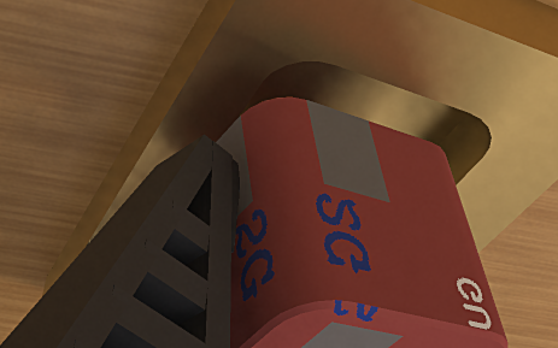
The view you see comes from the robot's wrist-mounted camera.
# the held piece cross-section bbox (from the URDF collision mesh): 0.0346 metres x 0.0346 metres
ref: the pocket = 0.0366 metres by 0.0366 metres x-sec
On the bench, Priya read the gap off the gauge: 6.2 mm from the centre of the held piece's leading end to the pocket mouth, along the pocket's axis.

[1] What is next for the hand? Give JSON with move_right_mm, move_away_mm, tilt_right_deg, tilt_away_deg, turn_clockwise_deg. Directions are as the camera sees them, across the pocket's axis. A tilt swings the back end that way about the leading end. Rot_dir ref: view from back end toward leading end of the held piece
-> {"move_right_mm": 6.4, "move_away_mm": 2.2, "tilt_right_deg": -9, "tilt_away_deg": -3, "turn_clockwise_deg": -8}
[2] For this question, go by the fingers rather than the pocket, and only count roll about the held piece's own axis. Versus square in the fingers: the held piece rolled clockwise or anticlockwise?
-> Anticlockwise
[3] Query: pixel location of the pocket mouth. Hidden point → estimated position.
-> (342, 163)
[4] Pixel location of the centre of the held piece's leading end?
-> (299, 189)
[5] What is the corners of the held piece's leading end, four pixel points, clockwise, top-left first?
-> (267, 86), (457, 151), (323, 269), (140, 227)
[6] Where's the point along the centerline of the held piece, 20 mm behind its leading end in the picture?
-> (323, 316)
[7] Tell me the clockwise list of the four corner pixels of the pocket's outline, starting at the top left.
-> (286, 47), (511, 127), (386, 256), (183, 197)
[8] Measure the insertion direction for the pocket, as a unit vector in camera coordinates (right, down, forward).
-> [-0.01, -0.65, 0.76]
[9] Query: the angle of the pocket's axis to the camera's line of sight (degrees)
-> 51 degrees
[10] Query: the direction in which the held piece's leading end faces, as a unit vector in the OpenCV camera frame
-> [-0.17, -0.67, 0.72]
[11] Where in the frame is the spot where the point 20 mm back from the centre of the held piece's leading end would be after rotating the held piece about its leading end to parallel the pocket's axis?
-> (298, 315)
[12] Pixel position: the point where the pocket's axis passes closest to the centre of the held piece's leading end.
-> (343, 197)
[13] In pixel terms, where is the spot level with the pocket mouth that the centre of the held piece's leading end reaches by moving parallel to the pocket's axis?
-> (299, 155)
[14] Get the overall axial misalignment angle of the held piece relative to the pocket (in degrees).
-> 9 degrees
